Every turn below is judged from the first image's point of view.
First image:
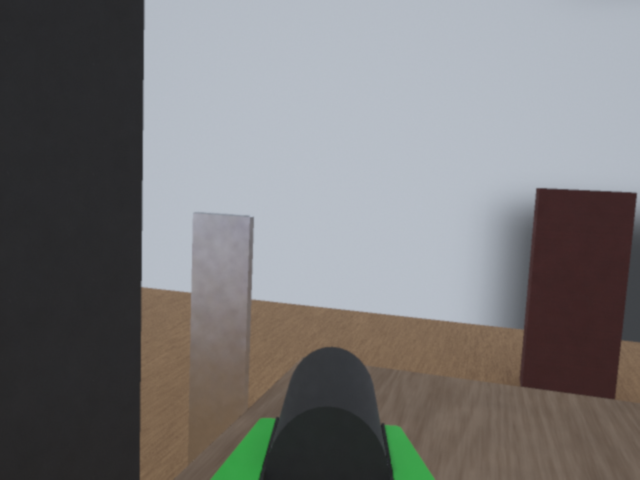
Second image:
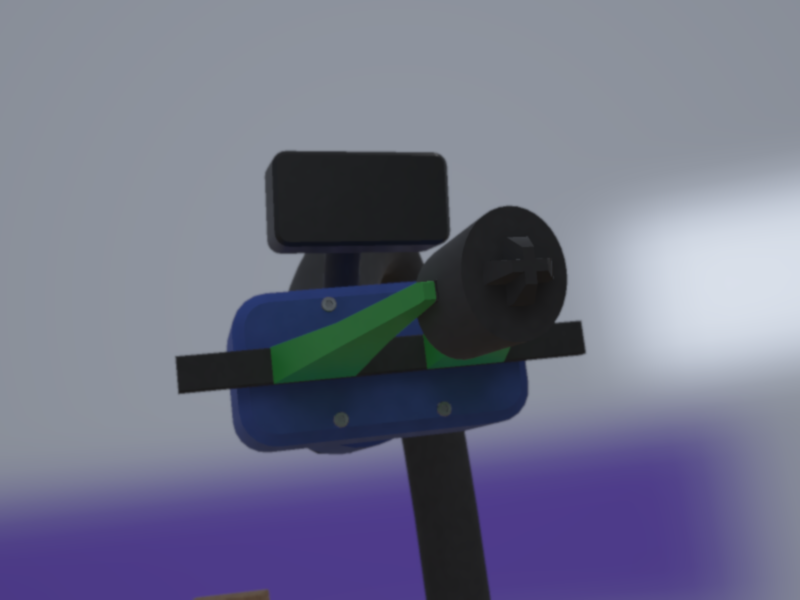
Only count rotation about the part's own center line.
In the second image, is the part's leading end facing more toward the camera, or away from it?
toward
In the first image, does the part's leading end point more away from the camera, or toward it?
away
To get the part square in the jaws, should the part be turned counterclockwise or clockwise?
clockwise
